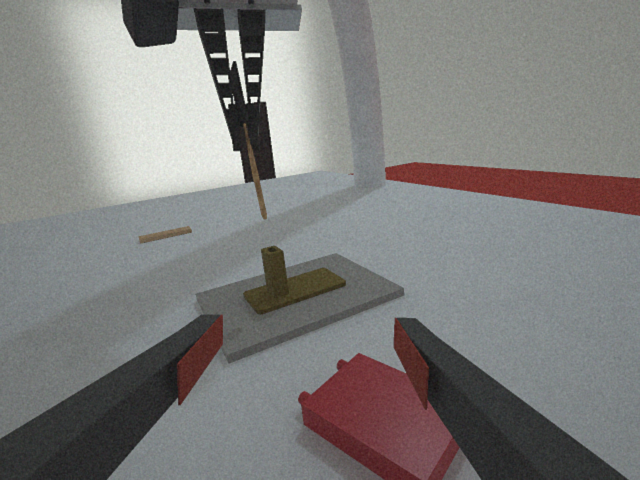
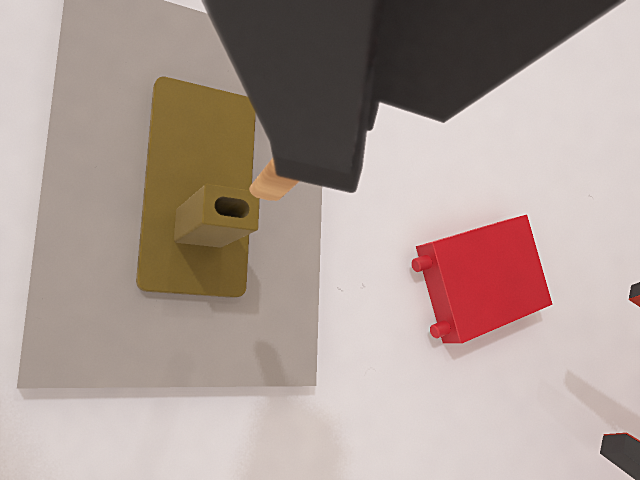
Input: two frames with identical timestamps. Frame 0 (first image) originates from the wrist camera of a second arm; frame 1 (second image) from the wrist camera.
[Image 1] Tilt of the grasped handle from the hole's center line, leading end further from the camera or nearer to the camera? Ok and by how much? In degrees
Nearer, 9 degrees

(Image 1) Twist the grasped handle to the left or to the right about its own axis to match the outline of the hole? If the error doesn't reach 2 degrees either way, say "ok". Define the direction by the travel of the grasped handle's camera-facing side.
Right

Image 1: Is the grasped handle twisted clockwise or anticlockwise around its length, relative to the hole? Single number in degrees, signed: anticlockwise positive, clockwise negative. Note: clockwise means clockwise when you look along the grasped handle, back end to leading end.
-8

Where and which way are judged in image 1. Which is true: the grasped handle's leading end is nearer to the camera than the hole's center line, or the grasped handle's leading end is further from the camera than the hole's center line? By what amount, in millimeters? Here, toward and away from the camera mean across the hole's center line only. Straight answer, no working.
Nearer, 1 mm

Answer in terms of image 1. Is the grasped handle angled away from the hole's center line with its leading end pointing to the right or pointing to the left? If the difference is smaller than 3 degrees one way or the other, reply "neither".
Right

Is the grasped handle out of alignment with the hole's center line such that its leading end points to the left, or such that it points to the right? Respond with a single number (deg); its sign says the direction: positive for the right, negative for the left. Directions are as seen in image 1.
4

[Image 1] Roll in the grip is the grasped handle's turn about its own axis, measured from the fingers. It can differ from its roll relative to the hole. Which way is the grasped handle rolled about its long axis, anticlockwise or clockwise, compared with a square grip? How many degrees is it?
Anticlockwise, 8 degrees

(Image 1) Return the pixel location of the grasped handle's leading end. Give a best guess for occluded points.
(265, 219)

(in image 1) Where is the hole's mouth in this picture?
(271, 249)

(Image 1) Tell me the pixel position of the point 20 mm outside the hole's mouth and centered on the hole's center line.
(268, 226)

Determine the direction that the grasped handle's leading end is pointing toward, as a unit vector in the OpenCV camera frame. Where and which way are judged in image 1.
[0.18, 0.97, 0.19]

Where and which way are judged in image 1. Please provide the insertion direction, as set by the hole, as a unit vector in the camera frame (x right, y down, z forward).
[0.09, 0.94, 0.32]

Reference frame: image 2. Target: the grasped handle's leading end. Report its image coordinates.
(262, 195)

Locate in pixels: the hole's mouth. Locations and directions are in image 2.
(232, 207)

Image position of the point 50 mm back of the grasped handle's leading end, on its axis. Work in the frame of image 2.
(316, 138)

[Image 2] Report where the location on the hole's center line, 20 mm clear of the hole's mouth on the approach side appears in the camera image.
(254, 193)

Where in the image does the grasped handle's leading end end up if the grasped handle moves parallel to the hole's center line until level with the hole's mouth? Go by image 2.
(232, 213)

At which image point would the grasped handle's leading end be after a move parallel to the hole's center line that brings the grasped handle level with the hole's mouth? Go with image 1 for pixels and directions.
(269, 250)

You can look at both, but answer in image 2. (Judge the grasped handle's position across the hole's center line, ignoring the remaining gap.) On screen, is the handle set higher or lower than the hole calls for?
lower
